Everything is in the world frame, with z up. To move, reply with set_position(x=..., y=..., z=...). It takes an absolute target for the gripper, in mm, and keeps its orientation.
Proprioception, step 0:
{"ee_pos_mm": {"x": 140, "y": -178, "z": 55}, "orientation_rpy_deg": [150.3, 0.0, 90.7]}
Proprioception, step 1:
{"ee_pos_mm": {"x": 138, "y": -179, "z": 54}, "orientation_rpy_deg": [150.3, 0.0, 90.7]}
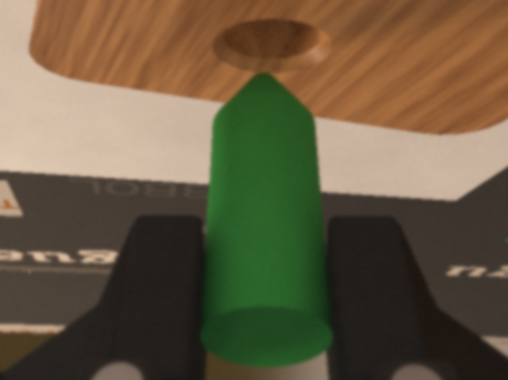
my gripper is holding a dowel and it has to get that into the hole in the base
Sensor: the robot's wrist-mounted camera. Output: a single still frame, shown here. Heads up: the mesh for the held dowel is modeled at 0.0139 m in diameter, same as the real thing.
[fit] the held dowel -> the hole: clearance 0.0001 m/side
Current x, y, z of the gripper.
{"x": 138, "y": -179, "z": 54}
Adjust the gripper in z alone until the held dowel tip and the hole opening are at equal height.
set_position(x=138, y=-179, z=49)
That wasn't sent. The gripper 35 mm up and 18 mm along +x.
set_position(x=156, y=-179, z=89)
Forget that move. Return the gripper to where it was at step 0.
set_position(x=140, y=-178, z=55)
